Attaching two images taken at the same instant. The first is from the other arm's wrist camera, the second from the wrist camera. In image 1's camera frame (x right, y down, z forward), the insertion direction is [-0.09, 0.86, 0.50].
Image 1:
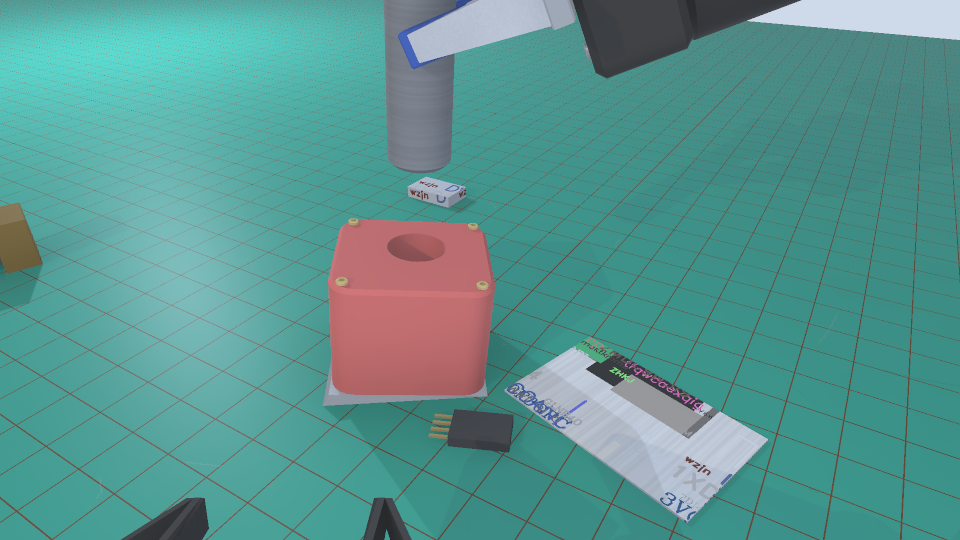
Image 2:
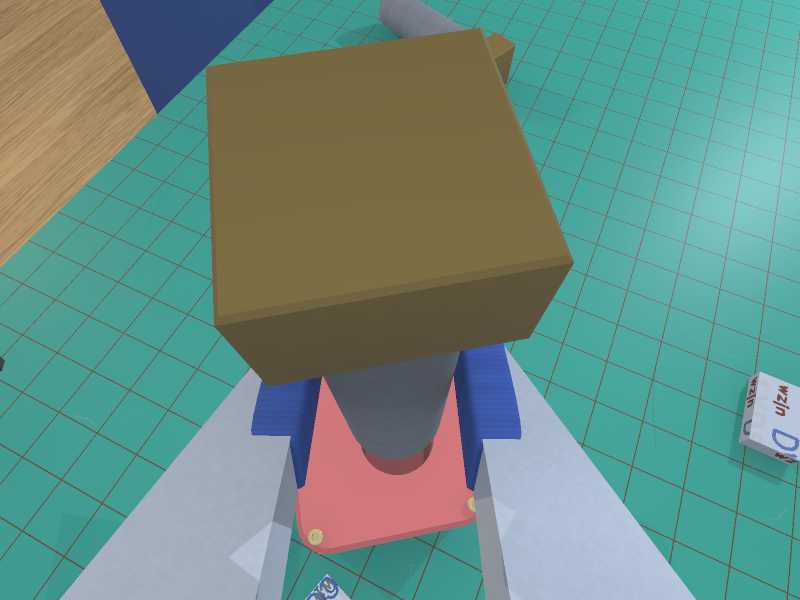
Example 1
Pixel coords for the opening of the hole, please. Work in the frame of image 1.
(416, 247)
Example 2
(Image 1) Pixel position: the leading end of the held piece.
(419, 162)
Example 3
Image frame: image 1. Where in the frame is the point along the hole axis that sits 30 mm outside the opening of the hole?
(419, 178)
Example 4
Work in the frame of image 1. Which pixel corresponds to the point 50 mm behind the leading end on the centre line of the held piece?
(420, 24)
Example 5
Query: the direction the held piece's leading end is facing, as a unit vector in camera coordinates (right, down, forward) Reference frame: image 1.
[-0.06, 0.84, 0.54]
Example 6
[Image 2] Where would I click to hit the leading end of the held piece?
(394, 412)
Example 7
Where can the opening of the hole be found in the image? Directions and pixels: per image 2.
(396, 436)
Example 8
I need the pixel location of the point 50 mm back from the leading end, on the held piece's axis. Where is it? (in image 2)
(387, 343)
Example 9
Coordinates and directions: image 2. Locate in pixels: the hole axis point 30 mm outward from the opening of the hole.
(399, 417)
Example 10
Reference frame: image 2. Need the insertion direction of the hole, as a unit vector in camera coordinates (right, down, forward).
[-0.03, 0.41, 0.91]
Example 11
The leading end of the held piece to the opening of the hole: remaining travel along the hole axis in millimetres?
37 mm
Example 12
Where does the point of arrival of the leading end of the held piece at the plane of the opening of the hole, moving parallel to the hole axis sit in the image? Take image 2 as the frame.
(392, 436)
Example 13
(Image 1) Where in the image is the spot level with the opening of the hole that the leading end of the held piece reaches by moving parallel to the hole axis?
(416, 248)
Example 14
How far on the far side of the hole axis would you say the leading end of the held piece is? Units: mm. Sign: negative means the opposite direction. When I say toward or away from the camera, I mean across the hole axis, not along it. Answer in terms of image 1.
-1
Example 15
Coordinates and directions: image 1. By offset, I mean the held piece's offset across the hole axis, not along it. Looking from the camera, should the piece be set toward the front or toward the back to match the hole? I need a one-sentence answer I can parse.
It should be set toward the back.
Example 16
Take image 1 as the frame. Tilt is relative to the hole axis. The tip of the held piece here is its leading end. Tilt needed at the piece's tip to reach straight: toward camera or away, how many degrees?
Toward, 2°
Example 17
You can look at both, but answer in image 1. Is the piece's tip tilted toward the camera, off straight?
No.
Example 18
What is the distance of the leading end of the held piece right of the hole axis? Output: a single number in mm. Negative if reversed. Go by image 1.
0
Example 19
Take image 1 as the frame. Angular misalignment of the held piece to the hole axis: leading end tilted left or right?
right
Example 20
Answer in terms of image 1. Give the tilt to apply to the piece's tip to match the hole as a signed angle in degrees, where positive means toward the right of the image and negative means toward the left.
-2°
